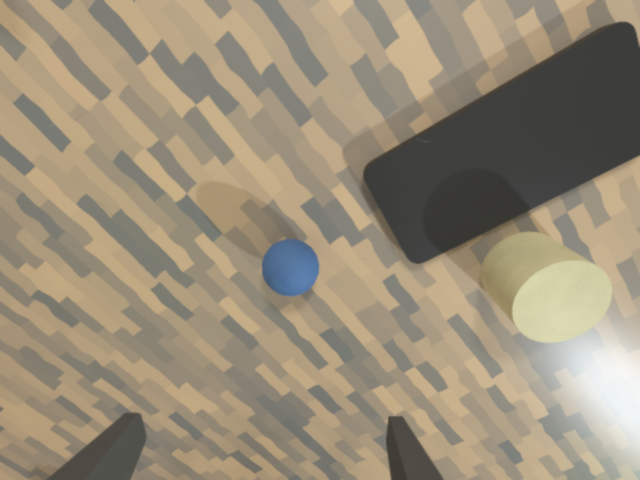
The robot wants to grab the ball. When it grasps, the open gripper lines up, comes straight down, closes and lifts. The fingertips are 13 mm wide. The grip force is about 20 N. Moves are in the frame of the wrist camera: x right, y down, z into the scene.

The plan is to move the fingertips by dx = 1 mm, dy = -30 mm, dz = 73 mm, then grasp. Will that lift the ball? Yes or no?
No
